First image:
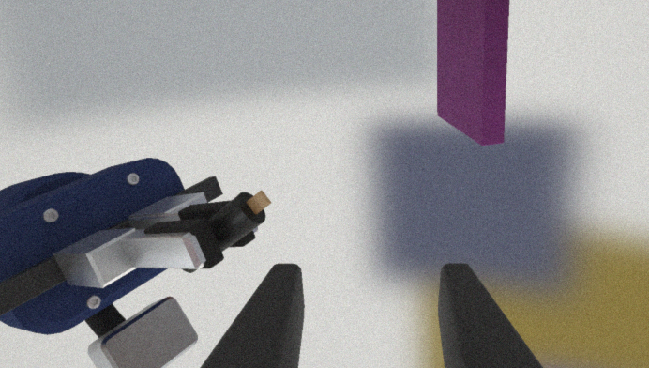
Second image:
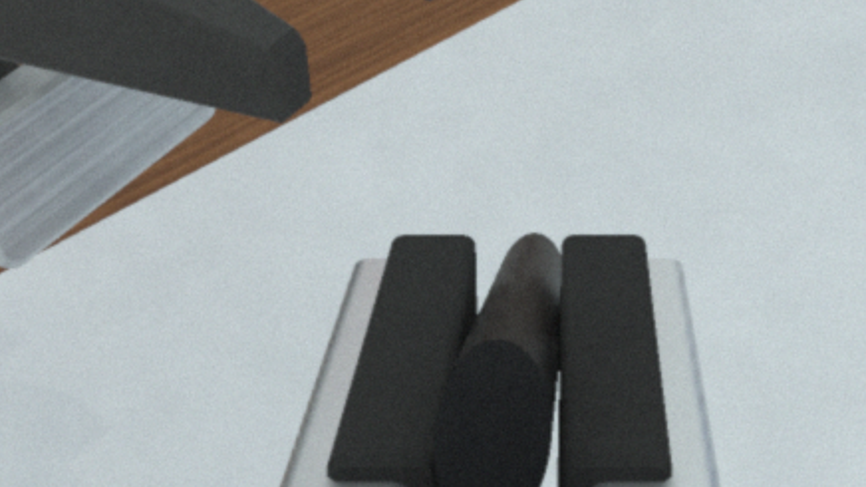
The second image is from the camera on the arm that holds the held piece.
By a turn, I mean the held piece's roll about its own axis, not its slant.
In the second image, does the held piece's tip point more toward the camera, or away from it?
Away
